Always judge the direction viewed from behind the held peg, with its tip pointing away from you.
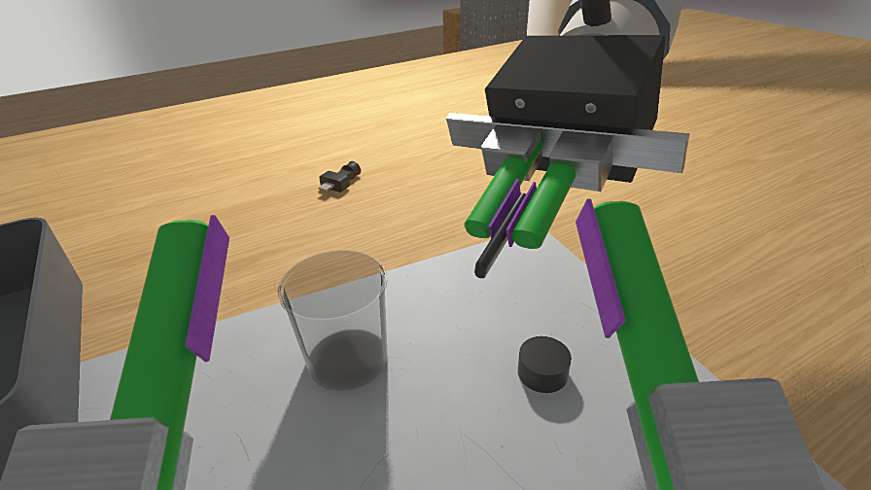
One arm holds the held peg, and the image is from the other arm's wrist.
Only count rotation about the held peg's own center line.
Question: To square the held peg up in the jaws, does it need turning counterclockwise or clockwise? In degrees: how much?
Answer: 17° clockwise
